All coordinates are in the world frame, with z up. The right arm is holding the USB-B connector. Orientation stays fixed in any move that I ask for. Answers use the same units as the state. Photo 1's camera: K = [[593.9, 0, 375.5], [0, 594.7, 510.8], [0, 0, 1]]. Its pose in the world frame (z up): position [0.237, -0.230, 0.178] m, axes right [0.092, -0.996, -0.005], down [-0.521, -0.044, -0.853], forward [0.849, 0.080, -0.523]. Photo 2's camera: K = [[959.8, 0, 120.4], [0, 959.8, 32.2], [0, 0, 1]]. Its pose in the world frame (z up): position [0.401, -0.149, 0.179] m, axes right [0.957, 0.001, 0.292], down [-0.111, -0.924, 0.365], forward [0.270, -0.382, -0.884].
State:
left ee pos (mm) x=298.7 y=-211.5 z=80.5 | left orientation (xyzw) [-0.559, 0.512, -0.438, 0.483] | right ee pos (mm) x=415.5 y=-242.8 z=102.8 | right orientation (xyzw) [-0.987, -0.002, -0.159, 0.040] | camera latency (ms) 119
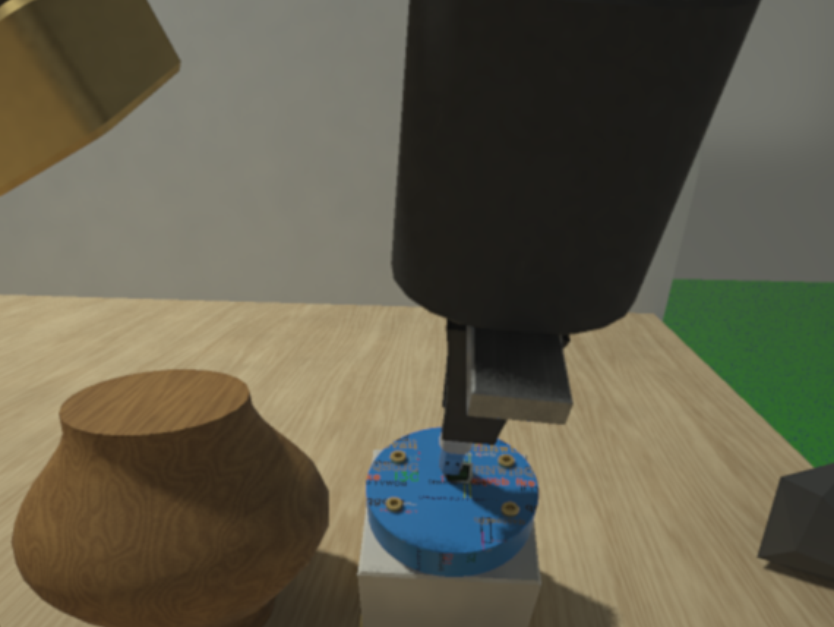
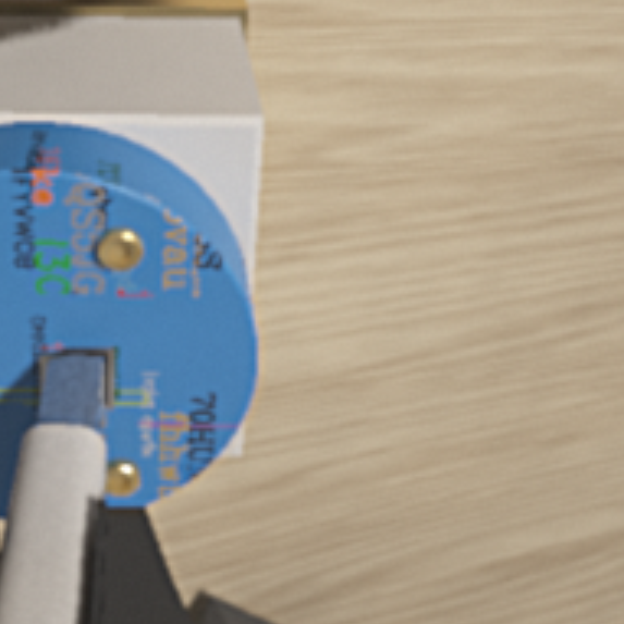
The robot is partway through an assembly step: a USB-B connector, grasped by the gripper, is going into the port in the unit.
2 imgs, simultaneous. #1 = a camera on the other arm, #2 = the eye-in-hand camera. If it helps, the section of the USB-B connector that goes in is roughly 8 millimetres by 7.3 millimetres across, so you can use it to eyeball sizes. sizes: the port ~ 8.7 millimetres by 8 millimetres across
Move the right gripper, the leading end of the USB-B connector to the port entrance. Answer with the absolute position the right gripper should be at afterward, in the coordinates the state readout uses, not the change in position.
x=416.2 y=-245.8 z=100.3
